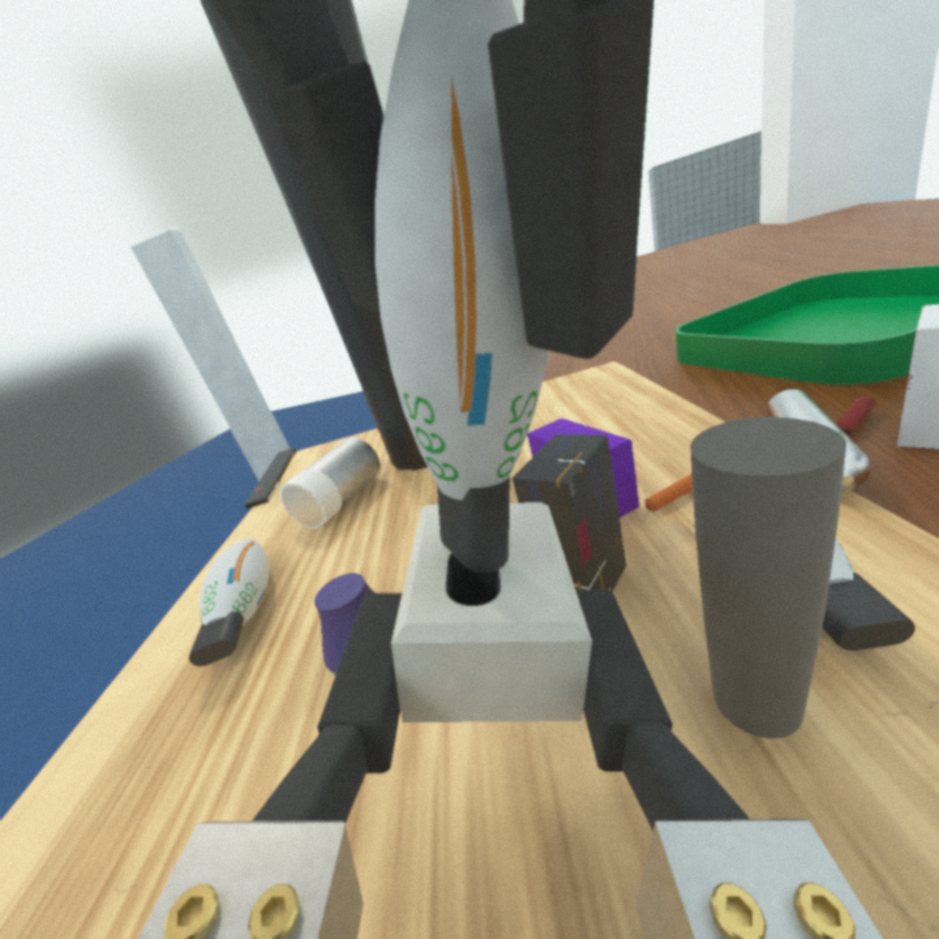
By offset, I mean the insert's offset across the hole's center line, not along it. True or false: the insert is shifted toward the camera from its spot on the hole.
False
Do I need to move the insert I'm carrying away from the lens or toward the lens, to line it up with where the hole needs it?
I need to move it toward the lens.
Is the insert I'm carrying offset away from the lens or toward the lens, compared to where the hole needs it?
It's offset away from the lens.
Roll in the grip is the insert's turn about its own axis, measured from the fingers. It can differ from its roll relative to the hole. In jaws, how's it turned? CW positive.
+17°
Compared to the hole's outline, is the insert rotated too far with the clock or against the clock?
against
